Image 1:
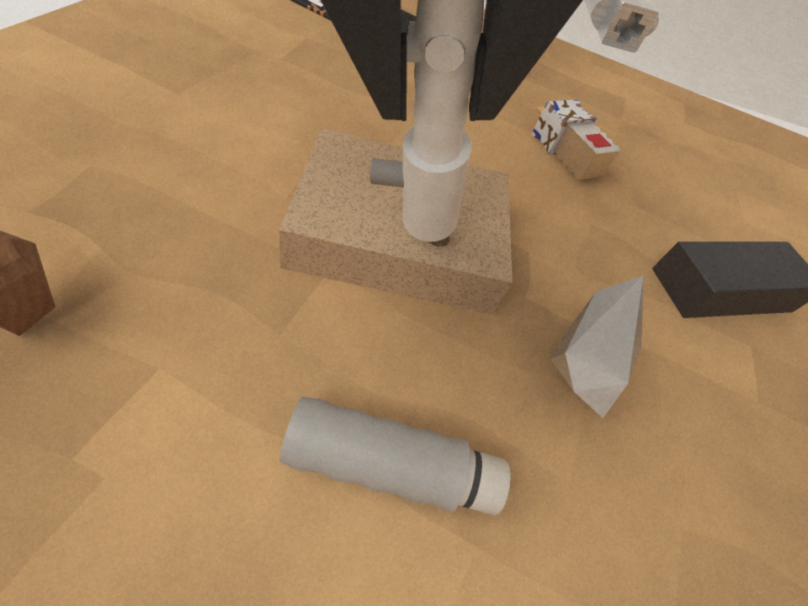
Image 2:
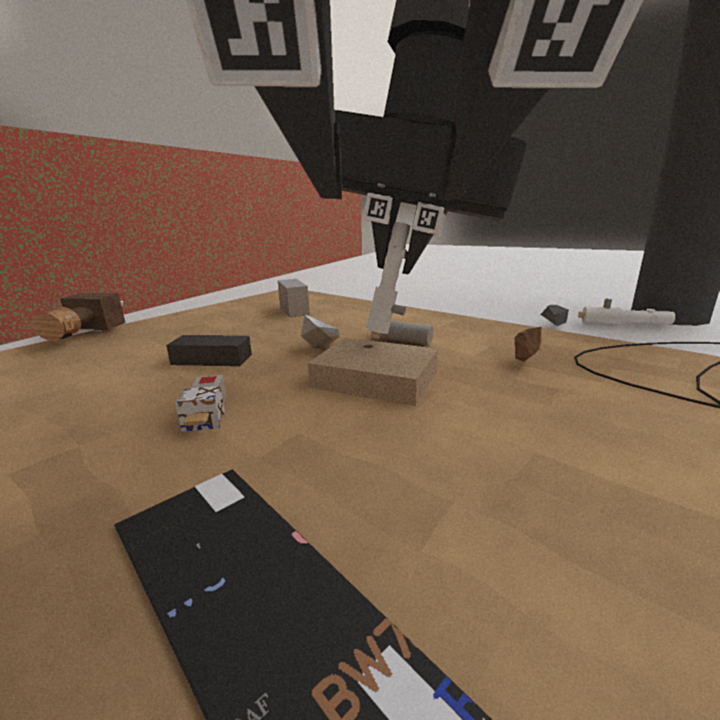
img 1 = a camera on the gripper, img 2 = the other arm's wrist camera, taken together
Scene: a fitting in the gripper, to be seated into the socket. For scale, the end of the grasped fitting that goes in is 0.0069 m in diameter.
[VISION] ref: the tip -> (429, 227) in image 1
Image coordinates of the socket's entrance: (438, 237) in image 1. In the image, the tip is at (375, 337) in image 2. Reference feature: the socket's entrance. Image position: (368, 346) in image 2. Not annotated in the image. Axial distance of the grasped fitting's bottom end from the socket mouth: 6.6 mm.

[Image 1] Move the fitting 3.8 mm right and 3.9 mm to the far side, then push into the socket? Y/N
No. Swing the fitting's rear end 7° right and 16° to the far side, pivoting on its tip. Then make that move, and slide it straight in.
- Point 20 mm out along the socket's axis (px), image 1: (455, 190)
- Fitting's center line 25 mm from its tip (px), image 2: (383, 304)
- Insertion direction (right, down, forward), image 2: [0.02, 0.93, 0.37]
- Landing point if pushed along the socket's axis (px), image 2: (375, 345)
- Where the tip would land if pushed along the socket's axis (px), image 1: (424, 241)
